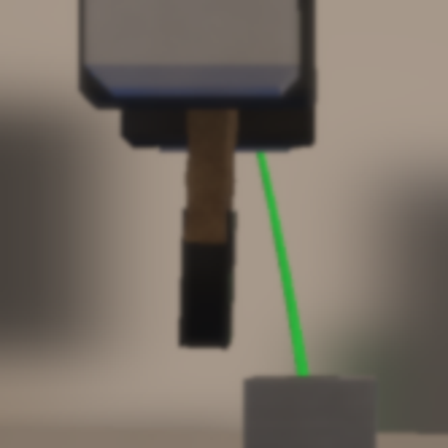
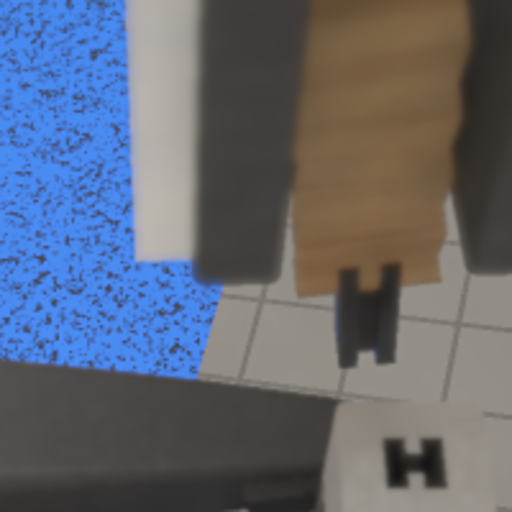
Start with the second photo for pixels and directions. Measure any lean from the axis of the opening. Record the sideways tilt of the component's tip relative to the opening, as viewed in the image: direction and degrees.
Right, 6°

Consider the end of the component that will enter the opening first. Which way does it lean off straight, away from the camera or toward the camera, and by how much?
Away from the camera, 4°

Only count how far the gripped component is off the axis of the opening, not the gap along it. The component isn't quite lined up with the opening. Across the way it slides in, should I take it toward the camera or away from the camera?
toward

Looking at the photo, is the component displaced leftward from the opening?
Yes
